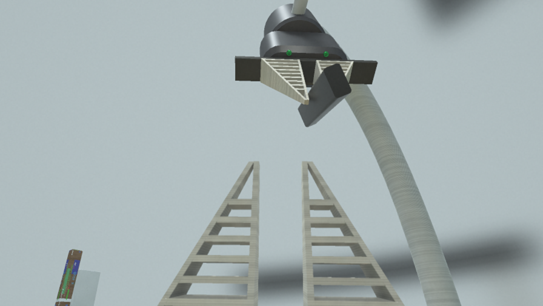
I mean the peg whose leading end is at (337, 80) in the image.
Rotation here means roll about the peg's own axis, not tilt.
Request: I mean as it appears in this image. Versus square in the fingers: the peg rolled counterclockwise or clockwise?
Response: counterclockwise
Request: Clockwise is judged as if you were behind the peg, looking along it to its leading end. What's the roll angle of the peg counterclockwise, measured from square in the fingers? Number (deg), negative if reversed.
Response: -23
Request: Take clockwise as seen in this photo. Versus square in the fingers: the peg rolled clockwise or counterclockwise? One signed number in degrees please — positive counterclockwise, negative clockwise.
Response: 23
